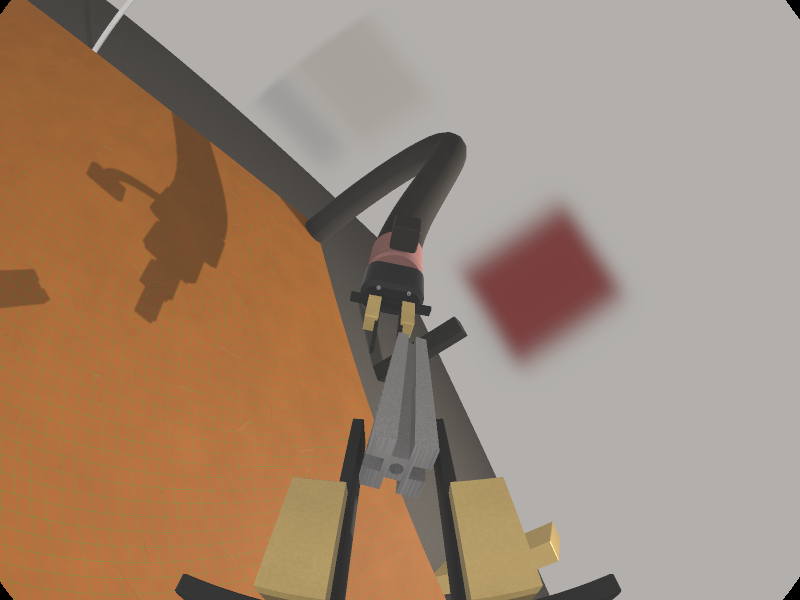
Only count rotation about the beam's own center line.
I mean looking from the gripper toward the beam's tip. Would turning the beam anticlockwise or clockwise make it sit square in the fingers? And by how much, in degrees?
Anticlockwise, 16.0 deg

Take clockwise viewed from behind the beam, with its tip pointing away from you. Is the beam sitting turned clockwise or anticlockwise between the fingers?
Clockwise

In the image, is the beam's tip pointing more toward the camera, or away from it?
Away
